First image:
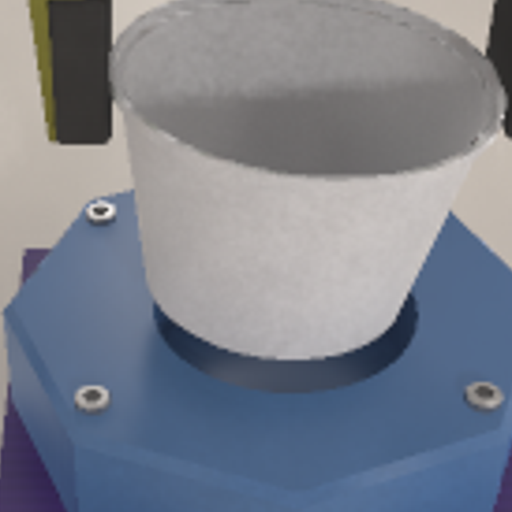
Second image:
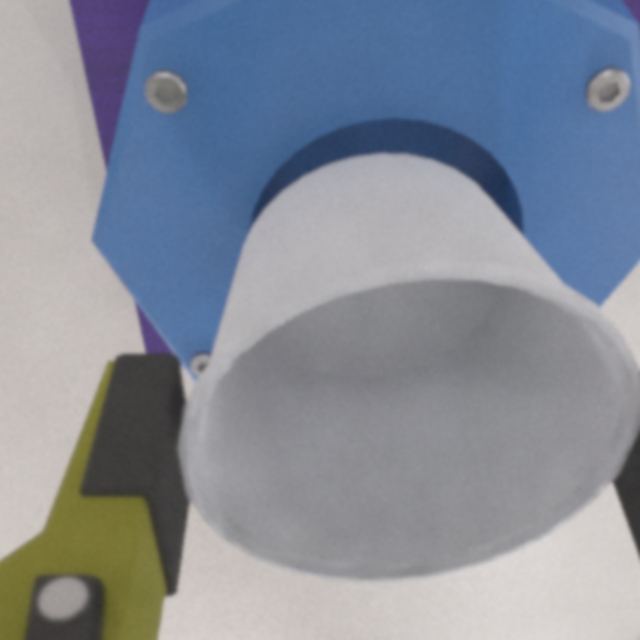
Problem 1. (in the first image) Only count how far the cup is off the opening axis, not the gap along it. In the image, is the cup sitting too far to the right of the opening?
No

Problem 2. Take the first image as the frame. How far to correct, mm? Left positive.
-2.2 mm

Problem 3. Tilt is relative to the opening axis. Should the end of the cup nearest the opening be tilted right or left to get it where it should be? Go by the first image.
right

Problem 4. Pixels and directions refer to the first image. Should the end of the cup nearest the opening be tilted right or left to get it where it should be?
right

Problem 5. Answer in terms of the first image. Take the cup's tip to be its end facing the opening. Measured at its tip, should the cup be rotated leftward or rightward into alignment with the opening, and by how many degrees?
Rightward, 4°

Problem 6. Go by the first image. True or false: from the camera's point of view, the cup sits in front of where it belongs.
True

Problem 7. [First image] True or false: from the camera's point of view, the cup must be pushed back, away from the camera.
True
